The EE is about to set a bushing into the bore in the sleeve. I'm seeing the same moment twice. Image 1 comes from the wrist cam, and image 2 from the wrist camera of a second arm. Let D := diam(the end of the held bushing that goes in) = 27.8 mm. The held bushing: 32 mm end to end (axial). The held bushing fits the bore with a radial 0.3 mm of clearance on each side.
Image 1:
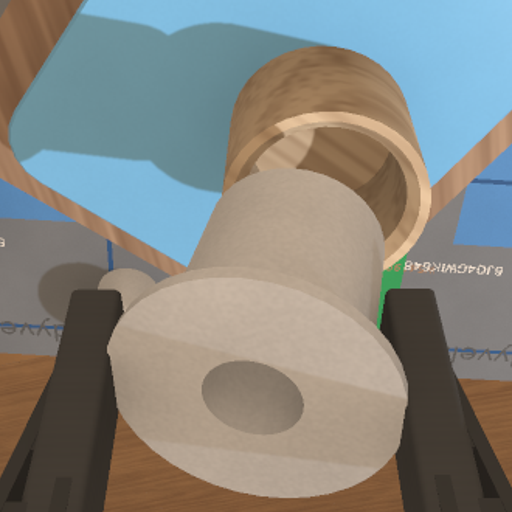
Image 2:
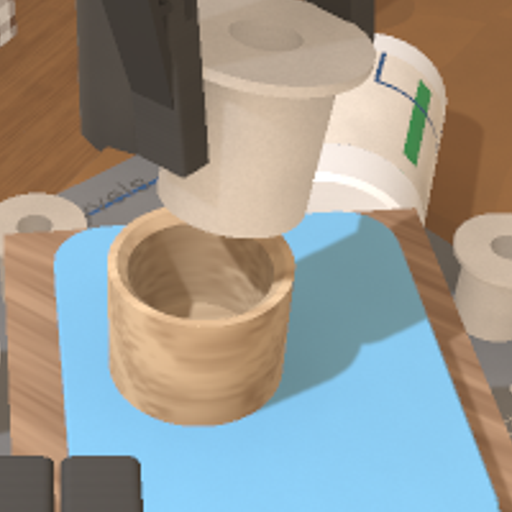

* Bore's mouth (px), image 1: (325, 205)
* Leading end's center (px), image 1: (295, 245)
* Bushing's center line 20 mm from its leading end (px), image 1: (270, 331)
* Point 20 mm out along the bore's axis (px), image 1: (332, 278)
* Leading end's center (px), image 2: (231, 196)
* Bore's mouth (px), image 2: (200, 261)
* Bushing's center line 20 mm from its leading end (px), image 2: (252, 99)
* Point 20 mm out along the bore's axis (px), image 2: (205, 178)
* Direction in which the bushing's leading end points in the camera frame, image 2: [-0.11, 0.78, 0.61]
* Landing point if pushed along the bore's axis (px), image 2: (227, 253)
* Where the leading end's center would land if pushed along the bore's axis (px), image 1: (294, 197)

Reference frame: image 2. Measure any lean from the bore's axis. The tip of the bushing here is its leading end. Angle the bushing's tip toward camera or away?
away

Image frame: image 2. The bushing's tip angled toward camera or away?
toward

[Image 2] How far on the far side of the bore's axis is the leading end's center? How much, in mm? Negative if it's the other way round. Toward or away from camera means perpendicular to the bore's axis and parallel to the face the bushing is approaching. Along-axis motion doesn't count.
3

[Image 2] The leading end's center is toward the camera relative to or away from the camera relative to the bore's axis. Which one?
Away

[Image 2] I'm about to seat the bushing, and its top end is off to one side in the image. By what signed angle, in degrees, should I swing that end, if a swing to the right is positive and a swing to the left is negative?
-7°

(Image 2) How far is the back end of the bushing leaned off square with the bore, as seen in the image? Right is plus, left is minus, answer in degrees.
7°

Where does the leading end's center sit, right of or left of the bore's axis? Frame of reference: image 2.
Right

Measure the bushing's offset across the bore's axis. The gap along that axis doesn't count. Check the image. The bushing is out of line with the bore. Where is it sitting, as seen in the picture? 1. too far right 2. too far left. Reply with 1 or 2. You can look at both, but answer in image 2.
1
